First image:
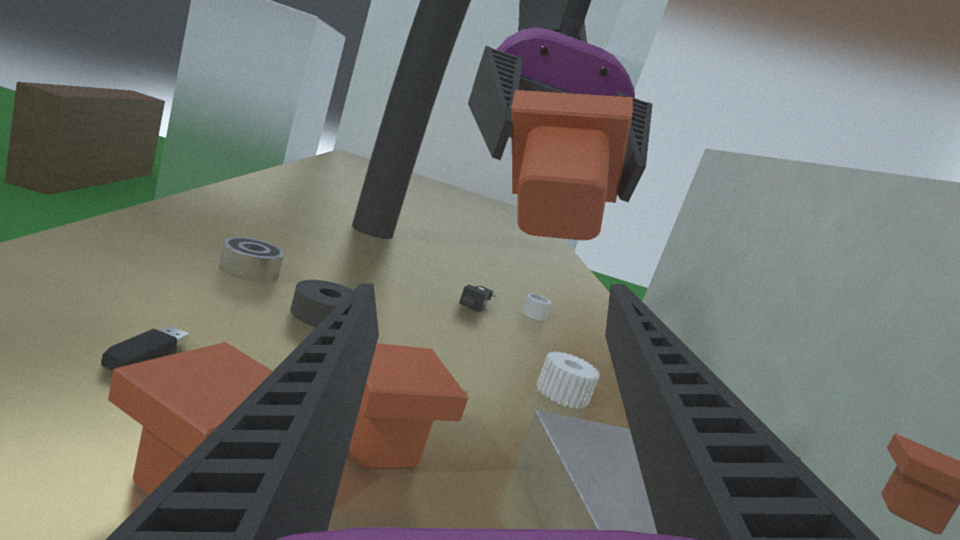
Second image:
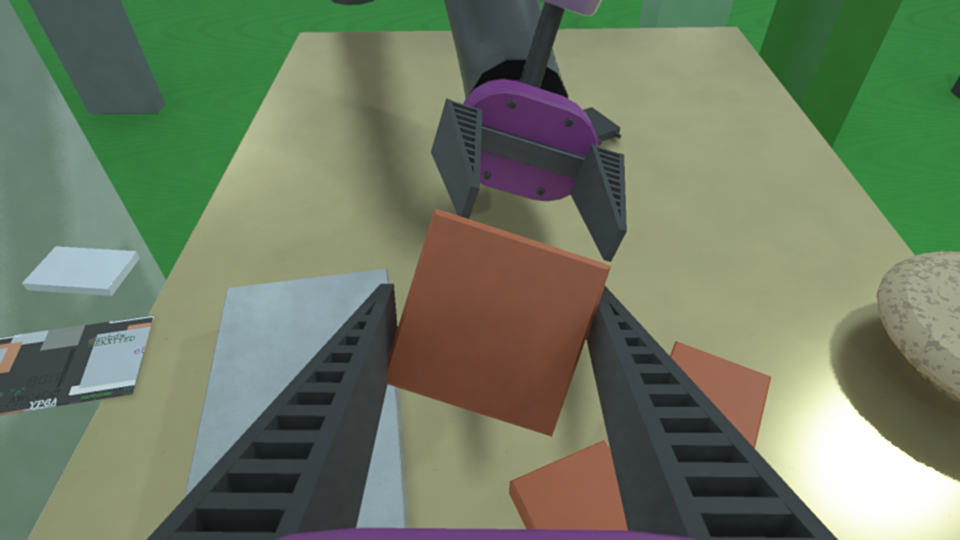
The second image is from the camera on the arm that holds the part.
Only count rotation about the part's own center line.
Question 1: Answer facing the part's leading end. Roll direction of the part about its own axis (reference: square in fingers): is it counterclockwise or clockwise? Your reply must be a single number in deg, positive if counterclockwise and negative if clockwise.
18
